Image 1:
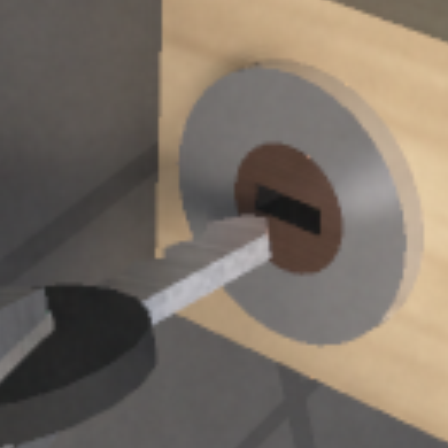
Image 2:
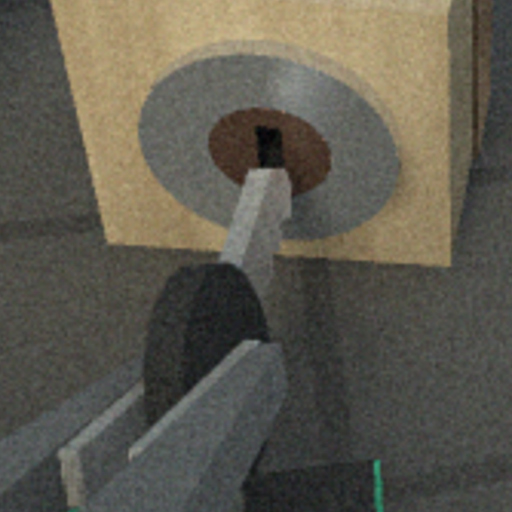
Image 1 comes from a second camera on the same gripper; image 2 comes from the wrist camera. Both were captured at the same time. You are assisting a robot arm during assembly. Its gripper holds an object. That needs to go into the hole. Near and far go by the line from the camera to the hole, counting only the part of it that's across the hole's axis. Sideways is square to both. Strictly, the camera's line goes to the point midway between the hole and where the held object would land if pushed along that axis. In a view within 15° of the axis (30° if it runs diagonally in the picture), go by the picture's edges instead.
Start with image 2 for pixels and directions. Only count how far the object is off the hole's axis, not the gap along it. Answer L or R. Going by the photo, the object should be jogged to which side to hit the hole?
L
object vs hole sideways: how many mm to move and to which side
2 mm, left
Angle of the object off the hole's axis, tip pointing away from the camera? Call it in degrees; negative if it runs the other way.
1
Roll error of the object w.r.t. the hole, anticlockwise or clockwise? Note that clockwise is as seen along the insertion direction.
Anticlockwise
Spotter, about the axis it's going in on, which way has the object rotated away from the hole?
Counterclockwise
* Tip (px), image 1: (258, 228)
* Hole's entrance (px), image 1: (288, 209)
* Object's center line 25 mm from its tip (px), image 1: (57, 337)
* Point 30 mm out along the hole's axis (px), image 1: (44, 328)
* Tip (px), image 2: (276, 177)
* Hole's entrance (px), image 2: (270, 153)
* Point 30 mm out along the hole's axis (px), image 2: (199, 349)
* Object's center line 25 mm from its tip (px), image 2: (225, 340)
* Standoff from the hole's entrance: 3 mm
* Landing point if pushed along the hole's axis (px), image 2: (283, 159)
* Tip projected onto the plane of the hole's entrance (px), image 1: (280, 218)
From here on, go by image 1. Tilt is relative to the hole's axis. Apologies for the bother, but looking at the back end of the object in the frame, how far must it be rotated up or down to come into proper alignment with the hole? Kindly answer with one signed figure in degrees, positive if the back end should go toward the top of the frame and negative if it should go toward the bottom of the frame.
+2°
